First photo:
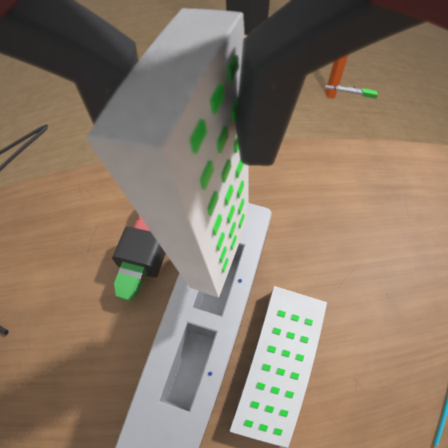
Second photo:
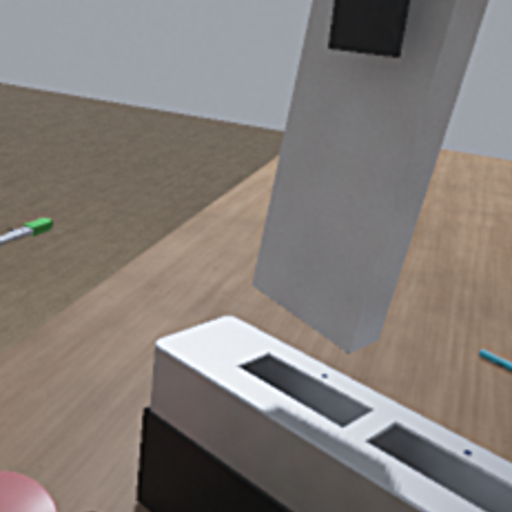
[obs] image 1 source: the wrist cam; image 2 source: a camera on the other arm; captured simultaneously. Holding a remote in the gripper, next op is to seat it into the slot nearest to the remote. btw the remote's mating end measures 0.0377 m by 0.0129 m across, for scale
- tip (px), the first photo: [219, 252]
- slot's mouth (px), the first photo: [219, 274]
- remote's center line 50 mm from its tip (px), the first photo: [206, 194]
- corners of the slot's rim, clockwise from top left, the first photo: [217, 237], [243, 245], [221, 315], [192, 306]
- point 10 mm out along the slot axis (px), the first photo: [219, 266]
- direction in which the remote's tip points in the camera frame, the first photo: [0.15, 0.23, 0.96]
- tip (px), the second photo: [312, 312]
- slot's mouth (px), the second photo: [302, 387]
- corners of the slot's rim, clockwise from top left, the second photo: [237, 366], [269, 353], [372, 409], [342, 427]
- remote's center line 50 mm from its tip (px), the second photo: [356, 146]
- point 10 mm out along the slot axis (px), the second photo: [307, 357]
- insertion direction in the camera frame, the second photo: [-0.10, 0.93, 0.36]
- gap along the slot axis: 24 mm
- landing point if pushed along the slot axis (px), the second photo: [300, 386]
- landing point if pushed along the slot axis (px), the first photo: [219, 273]
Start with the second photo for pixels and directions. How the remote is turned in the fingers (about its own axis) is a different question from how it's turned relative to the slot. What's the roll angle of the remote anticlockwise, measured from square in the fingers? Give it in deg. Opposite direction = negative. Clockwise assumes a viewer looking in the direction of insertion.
-22
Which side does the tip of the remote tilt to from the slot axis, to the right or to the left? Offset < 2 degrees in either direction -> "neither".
left
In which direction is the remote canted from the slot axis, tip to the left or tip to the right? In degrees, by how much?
left, 5 degrees
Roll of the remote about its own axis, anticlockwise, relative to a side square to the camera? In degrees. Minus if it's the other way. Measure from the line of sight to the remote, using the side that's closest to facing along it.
-35
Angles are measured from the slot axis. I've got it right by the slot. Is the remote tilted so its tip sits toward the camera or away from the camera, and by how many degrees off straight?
Tip away from the camera, 7°
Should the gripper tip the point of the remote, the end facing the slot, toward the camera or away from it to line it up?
Toward the camera
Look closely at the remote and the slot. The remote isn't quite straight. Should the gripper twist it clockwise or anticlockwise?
anticlockwise
